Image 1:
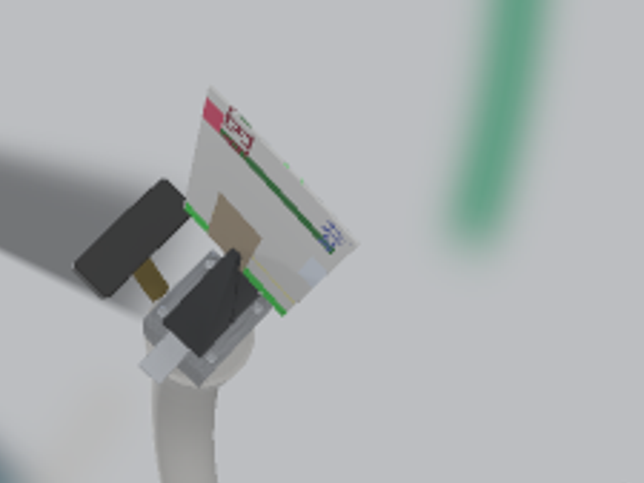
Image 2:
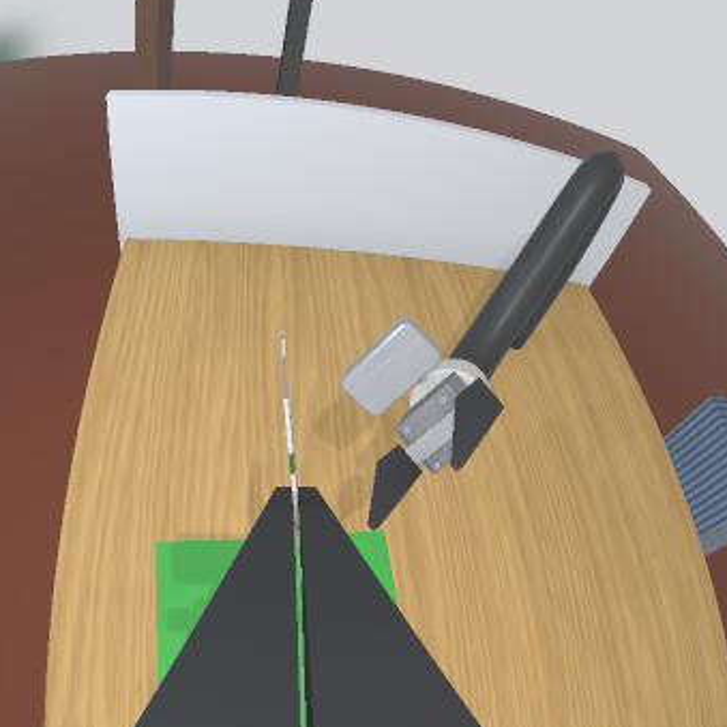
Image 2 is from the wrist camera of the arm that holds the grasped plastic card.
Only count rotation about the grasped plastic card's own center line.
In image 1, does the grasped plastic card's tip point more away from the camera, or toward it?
Toward
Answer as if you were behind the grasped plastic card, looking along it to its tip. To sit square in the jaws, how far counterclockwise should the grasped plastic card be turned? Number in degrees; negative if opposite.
-5
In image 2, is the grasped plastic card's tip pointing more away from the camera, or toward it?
Away
